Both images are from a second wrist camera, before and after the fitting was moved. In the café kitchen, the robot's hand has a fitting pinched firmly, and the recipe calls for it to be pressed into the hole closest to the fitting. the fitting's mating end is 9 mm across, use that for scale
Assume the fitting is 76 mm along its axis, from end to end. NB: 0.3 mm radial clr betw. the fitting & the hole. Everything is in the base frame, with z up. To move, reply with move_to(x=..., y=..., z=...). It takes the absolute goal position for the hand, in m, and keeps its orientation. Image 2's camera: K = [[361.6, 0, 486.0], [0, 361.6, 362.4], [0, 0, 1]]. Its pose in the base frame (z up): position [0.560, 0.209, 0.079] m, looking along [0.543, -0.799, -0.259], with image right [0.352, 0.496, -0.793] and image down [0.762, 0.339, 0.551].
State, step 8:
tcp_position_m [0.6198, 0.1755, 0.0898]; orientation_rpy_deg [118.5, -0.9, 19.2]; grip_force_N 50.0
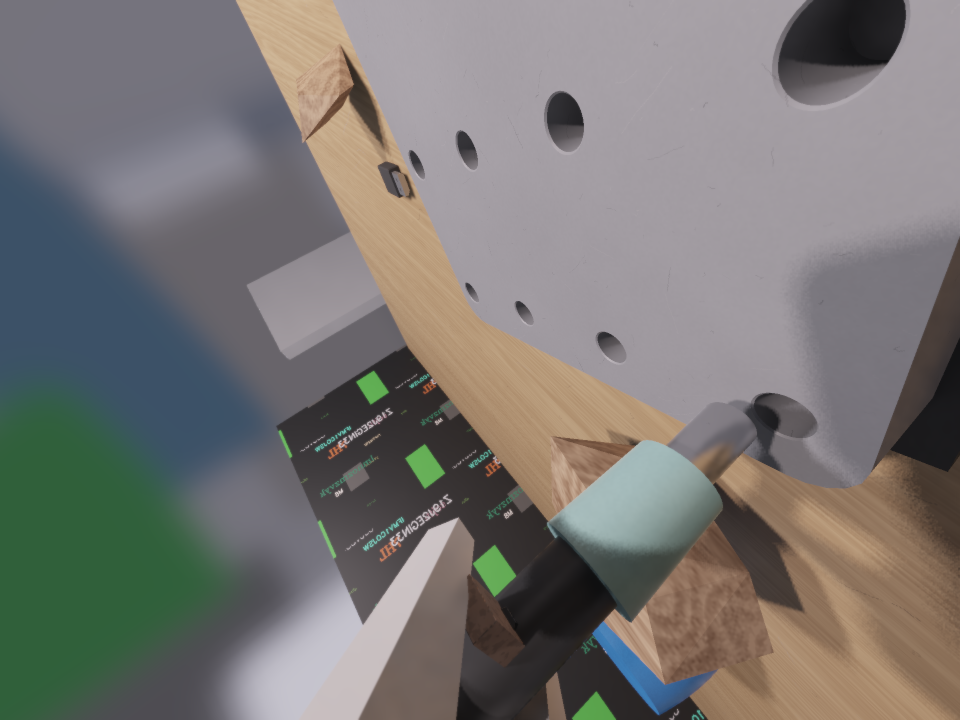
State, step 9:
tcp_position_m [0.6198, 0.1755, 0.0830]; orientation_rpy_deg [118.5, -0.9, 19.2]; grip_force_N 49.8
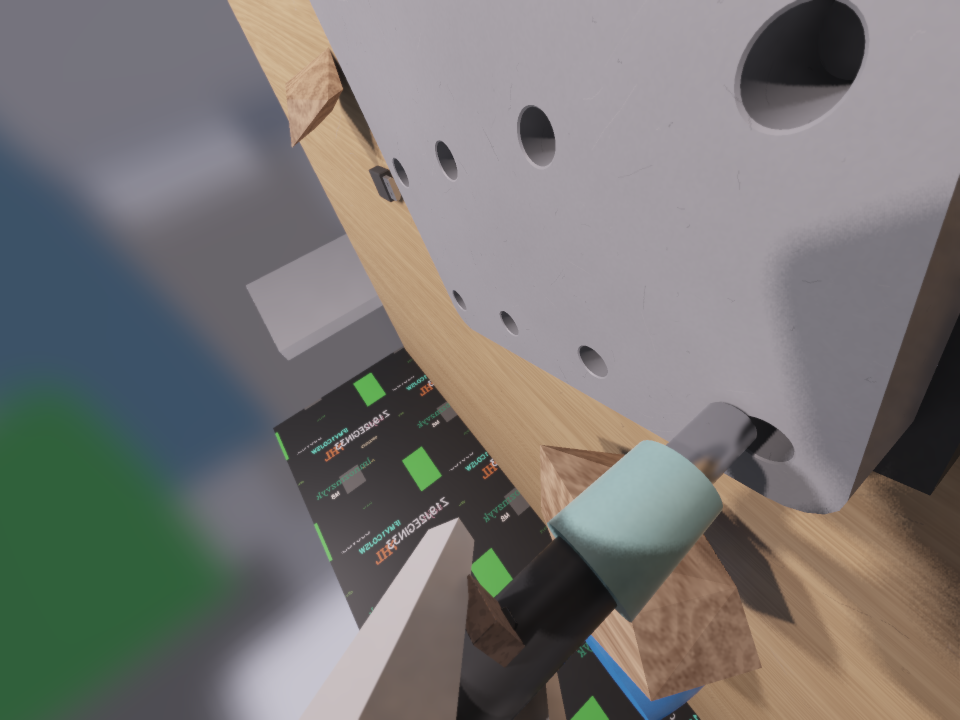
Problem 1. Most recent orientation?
[118.5, -0.9, 19.2]
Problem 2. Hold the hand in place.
move_to(x=0.6198, y=0.1755, z=0.0830)
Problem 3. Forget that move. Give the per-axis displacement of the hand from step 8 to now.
[0.0000, 0.0000, -0.0068]
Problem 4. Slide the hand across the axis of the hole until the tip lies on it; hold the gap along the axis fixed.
move_to(x=0.6217, y=0.1802, z=0.0830)
